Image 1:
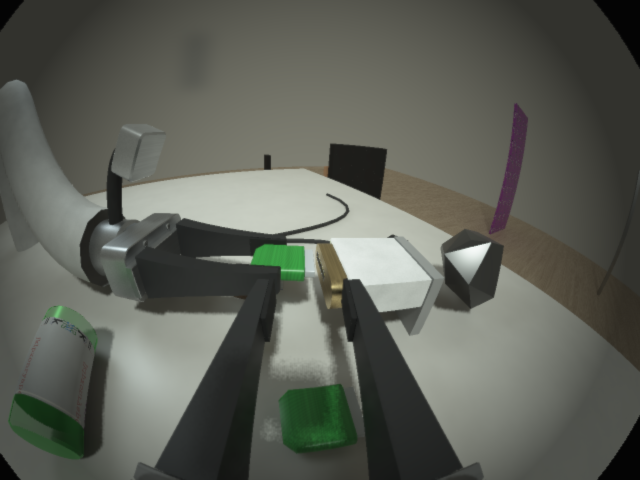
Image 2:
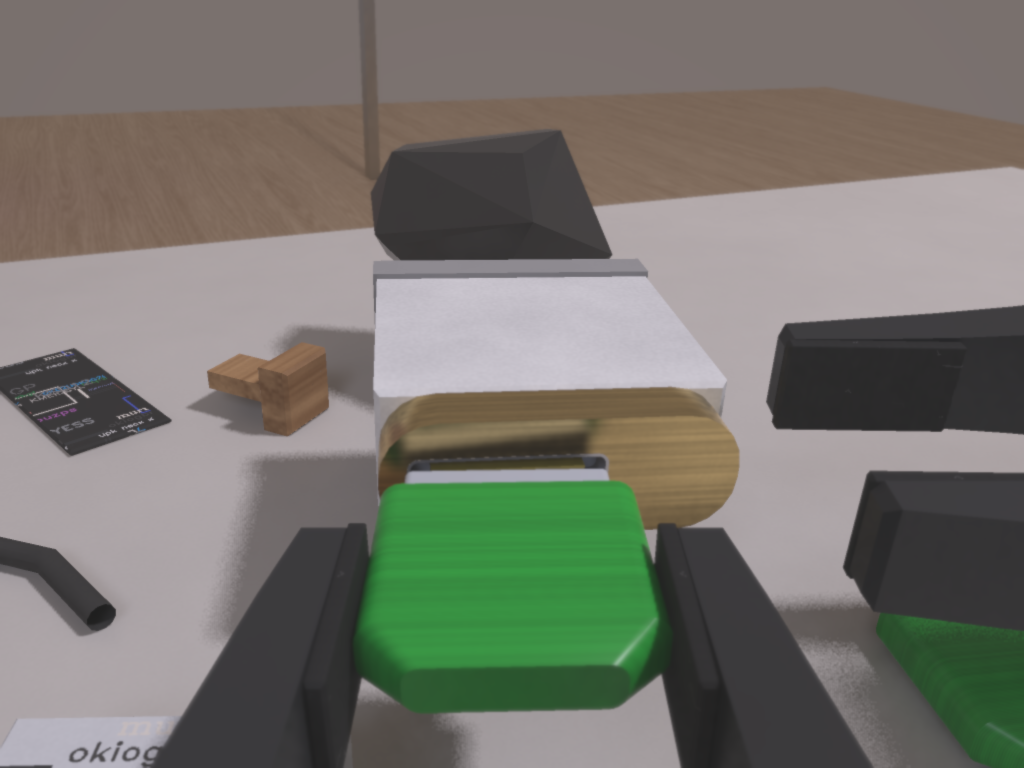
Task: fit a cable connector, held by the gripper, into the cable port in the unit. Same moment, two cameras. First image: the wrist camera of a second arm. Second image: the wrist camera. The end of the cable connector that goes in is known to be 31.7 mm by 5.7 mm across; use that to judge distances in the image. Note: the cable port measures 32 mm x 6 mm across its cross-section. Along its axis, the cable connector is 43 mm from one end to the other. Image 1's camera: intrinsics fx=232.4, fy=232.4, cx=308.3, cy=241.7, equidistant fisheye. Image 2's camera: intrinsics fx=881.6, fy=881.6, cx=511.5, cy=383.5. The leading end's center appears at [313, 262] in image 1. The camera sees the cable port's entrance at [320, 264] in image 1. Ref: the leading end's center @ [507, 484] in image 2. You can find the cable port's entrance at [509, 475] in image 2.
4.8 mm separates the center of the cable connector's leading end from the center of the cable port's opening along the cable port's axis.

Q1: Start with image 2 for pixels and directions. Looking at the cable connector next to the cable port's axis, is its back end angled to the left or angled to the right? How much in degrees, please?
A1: left, 5°
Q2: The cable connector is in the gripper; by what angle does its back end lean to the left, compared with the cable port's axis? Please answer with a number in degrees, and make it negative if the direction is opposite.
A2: 5
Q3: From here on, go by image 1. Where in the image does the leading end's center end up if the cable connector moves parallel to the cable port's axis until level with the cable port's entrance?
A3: [320, 262]
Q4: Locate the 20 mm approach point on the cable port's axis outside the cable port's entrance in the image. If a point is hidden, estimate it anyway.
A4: [292, 265]
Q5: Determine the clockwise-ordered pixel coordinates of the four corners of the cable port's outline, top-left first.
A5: [317, 250], [324, 274], [323, 281], [316, 256]
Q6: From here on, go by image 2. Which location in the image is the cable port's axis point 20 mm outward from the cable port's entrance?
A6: [526, 549]
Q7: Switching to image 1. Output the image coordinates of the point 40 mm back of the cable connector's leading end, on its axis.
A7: [257, 260]
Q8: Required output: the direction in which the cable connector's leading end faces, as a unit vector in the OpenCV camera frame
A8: [1.00, 0.04, 0.05]
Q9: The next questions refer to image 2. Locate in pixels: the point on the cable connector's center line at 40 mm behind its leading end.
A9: [514, 669]
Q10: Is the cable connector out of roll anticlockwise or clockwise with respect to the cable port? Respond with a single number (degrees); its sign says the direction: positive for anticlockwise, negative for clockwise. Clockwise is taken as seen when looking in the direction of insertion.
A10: 2
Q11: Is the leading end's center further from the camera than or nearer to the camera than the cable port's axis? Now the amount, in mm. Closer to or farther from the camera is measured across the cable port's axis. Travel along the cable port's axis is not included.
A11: nearer, 1.4 mm
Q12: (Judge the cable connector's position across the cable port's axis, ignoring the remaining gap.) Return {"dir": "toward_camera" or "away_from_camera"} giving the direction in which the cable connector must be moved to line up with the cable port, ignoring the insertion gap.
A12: {"dir": "away_from_camera"}
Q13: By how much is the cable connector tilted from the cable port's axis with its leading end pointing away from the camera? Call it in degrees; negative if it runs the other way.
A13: 1
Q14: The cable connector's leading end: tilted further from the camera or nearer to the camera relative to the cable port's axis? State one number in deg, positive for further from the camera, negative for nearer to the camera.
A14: 1
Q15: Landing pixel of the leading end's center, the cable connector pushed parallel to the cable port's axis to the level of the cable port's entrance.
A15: [503, 468]
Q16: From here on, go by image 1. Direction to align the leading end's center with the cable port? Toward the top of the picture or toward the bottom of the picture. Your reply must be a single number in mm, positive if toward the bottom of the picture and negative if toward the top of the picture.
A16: 1.6
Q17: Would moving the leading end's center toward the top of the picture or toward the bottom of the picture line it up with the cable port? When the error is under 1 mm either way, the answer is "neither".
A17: down
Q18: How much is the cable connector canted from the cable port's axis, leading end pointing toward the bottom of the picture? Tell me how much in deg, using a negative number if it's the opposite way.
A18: 3
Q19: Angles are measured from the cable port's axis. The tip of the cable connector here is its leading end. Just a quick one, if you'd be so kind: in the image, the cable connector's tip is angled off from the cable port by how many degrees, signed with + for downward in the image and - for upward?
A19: +3°
